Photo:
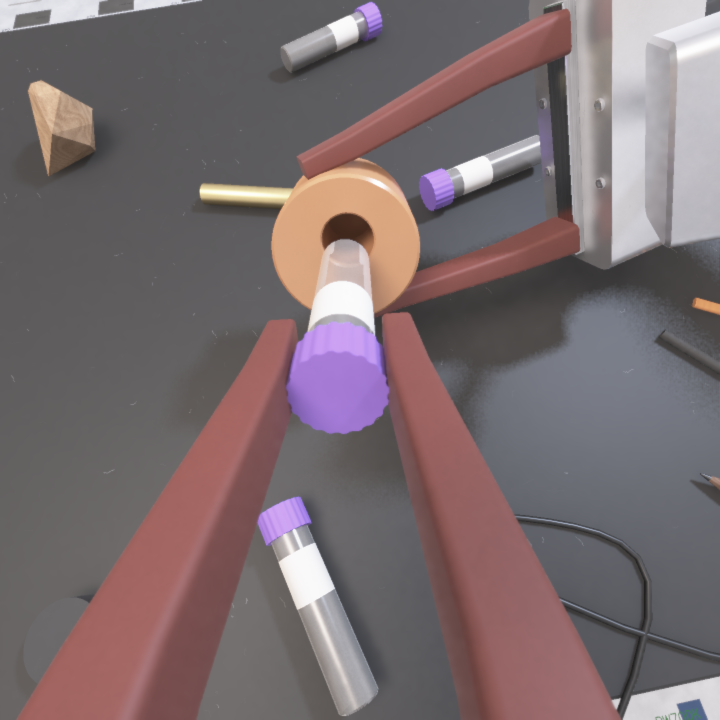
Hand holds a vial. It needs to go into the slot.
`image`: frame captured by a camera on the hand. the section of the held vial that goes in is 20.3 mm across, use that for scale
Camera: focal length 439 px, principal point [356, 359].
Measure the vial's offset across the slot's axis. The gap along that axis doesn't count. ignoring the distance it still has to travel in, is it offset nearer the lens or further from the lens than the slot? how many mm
further from the lens, 7 mm
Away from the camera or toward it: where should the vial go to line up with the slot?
Toward it
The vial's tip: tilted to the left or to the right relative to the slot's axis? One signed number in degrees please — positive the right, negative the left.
0
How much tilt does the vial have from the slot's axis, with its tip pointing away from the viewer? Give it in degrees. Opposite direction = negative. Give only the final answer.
0
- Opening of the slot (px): [347, 240]
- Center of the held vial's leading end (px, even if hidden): [345, 262]
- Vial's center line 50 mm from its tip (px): [342, 313]
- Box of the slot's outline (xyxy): [321, 214, 374, 266]
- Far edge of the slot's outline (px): [346, 266]
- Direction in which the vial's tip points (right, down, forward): [0.00, -0.53, 0.85]
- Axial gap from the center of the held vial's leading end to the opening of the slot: 7 mm
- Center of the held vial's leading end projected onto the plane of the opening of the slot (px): [345, 256]
